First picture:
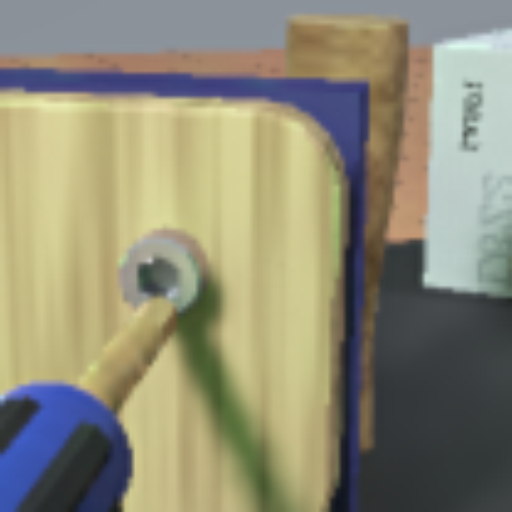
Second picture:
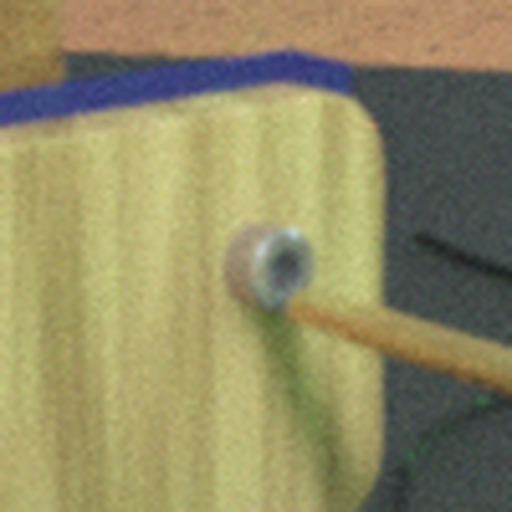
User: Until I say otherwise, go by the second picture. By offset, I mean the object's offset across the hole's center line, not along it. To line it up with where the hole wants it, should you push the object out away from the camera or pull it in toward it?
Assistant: Pull in
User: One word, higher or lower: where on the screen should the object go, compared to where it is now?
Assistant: higher
